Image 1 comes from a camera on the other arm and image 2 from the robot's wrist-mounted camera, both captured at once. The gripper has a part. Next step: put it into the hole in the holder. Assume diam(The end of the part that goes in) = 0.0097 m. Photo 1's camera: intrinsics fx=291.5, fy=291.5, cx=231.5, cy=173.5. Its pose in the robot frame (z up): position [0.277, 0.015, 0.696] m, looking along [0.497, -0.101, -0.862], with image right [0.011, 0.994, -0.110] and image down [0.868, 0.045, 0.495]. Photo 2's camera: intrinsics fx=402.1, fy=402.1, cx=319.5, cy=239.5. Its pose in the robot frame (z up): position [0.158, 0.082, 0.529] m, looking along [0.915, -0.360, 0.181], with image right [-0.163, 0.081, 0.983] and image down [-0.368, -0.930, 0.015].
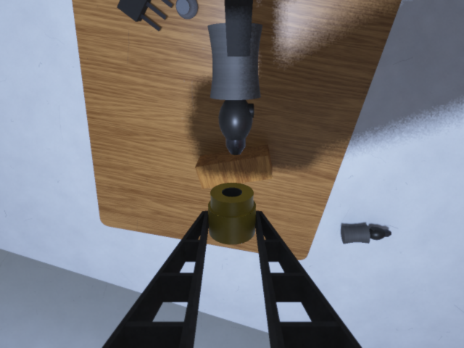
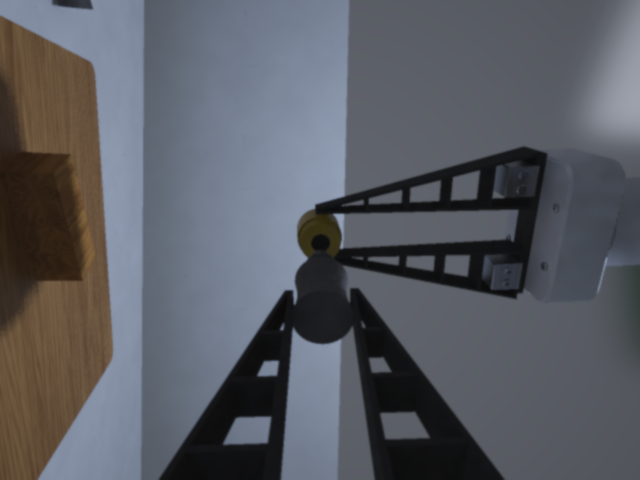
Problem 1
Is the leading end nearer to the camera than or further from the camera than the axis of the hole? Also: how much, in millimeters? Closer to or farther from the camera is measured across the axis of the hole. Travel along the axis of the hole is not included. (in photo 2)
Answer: Nearer, 2 mm
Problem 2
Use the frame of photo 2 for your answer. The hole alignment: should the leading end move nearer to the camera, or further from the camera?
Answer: Further
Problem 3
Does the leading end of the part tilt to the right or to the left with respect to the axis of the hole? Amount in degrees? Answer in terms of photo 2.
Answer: Right, 3.2 degrees
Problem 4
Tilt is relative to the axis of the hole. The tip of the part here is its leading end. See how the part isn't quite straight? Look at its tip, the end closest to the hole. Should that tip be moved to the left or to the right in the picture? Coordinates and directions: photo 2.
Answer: Left
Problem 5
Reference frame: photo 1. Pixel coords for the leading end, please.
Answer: (235, 153)
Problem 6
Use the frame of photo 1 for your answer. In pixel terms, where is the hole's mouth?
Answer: (232, 192)
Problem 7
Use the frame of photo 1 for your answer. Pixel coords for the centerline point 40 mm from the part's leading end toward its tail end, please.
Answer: (235, 68)
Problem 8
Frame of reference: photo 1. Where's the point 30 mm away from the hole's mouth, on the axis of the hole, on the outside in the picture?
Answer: (232, 136)
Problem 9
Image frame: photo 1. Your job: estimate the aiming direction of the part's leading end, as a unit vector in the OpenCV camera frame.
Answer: [0.01, 0.93, 0.36]
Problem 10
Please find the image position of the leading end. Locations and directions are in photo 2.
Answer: (320, 255)
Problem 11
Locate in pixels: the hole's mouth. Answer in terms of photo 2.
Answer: (320, 243)
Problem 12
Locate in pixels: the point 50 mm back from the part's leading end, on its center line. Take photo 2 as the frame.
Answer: (322, 308)
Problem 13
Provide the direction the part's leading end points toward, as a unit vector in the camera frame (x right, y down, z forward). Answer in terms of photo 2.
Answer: [-0.01, -0.38, 0.93]
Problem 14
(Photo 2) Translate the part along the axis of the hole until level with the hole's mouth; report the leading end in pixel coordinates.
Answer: (318, 240)
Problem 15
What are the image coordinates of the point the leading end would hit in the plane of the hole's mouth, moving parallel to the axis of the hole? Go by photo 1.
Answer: (235, 190)
